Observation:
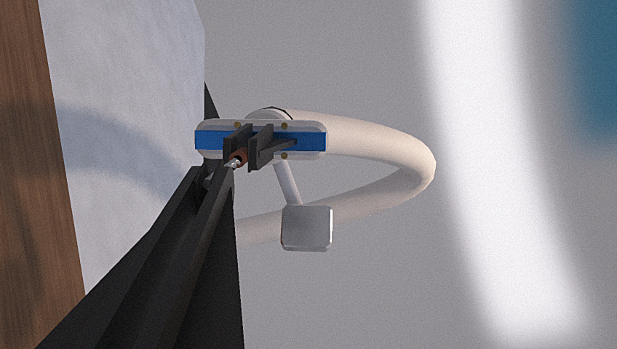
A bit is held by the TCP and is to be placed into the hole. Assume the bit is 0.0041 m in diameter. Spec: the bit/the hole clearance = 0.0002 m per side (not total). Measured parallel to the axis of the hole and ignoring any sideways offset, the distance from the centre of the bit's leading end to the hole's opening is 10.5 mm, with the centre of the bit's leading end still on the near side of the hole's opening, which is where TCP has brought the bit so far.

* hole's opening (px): [237, 159]
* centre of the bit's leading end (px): [236, 161]
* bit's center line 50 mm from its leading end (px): [212, 179]
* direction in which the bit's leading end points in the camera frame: [0.00, -0.16, 0.99]
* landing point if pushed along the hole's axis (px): [240, 158]
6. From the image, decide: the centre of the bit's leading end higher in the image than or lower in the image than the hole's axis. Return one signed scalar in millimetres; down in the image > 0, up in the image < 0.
-1
